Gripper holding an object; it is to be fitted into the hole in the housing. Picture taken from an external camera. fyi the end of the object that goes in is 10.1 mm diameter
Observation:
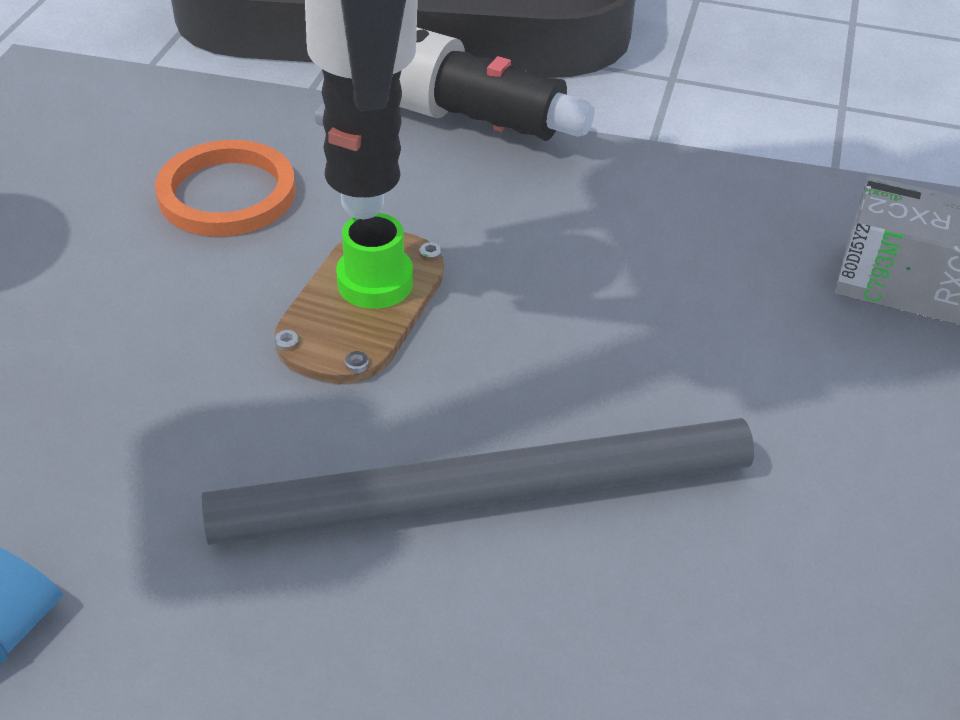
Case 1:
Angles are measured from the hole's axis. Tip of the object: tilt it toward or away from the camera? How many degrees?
Toward, 2.1°

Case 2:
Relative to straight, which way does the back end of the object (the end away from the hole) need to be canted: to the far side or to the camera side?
Far side

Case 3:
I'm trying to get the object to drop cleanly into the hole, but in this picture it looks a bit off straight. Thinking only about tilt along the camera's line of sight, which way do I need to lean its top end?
Away from the camera

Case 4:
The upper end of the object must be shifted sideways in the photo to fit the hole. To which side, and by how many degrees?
Left, 2.3°

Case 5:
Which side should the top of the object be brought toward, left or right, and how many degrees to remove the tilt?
Left, 2.3°

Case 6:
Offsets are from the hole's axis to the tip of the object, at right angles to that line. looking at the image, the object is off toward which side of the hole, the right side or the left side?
the left side

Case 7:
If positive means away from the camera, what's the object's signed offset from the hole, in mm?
+6.4 mm
